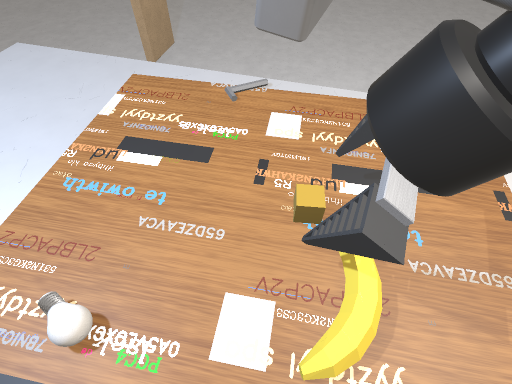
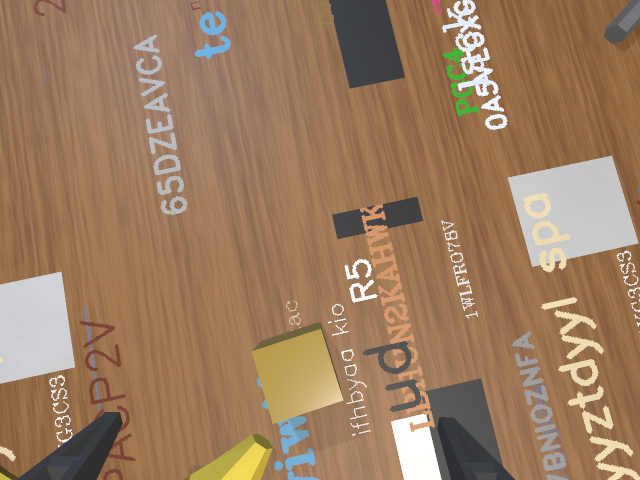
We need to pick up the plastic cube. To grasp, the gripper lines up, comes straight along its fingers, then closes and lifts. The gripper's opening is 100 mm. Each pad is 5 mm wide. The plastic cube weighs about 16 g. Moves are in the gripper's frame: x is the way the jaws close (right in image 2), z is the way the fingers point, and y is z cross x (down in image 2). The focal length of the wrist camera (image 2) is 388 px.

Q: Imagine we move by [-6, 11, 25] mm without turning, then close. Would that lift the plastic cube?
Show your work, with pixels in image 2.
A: Open fingertips: [140, 384] and [399, 389]
Their height above the table: 14 mm
Way in: clear.
The fingers overlap it by 16 mm from their tips.
Width at the pads: 26 mm
Once gripped, the pads press on it head-on.
Weight: about 16 g
Center of mass: [298, 367]
The pads can hold that.
Answer: Yes.
